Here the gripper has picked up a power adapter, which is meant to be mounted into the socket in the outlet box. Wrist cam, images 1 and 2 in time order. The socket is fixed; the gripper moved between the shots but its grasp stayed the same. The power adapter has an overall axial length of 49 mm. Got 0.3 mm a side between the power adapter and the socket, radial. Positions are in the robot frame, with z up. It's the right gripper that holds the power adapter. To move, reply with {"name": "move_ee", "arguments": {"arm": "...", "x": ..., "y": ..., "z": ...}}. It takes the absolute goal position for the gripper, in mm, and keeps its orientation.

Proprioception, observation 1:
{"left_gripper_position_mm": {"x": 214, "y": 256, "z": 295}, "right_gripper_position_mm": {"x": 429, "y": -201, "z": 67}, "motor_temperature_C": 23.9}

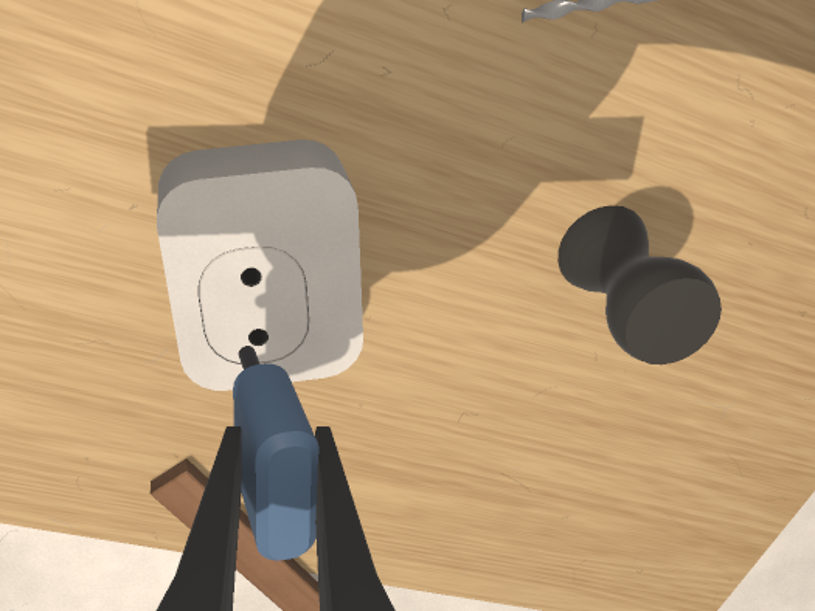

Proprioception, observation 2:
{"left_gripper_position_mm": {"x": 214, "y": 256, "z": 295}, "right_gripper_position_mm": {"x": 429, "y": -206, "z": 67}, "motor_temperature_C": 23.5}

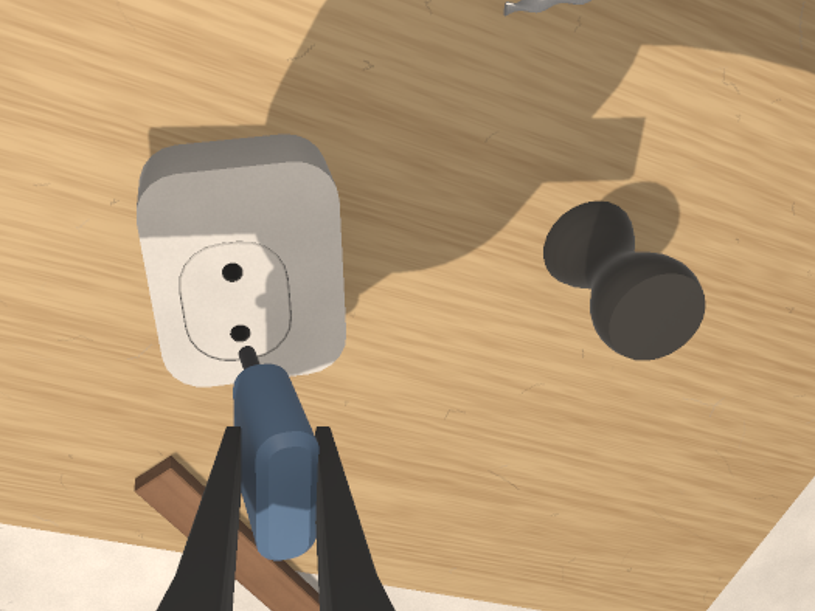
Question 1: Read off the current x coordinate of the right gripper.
429
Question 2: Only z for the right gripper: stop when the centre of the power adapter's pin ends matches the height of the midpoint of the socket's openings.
{"name": "move_ee", "arguments": {"arm": "right", "x": 429, "y": -206, "z": 45}}
